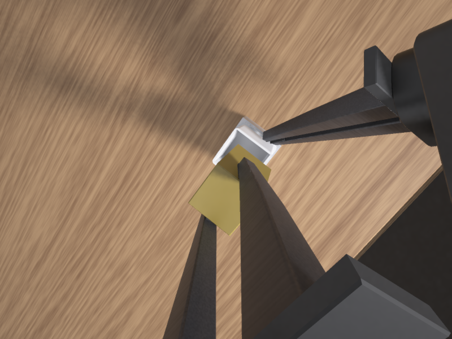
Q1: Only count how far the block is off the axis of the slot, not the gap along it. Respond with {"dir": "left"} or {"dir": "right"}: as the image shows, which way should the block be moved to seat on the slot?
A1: {"dir": "left"}
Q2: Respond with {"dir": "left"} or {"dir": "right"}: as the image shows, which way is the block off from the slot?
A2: {"dir": "right"}
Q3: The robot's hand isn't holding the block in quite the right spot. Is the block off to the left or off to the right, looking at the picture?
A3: It's off to the right.
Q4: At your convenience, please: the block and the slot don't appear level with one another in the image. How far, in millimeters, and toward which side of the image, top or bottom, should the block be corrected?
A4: Toward the top, 4.4 mm
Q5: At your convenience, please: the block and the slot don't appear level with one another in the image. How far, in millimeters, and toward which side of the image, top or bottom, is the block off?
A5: Toward the bottom, 4.4 mm
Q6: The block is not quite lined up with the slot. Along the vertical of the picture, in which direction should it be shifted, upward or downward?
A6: Upward
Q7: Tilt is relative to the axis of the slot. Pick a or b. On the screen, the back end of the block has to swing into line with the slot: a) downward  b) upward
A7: b
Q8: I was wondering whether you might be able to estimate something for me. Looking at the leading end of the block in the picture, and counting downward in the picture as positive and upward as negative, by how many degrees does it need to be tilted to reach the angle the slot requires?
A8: +2°
